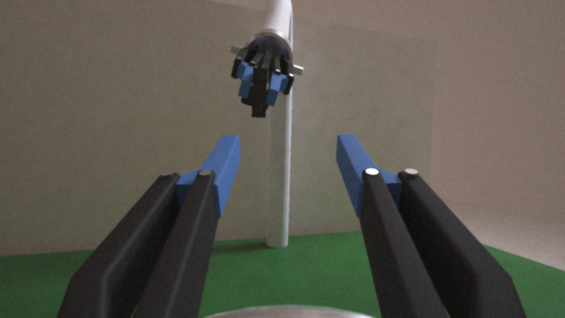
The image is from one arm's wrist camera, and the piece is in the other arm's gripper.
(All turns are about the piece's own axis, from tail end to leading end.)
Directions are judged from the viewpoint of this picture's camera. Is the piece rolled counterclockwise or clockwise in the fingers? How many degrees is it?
Counterclockwise, 14 degrees

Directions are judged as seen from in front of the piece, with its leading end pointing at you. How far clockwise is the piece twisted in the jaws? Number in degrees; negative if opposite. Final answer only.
-14
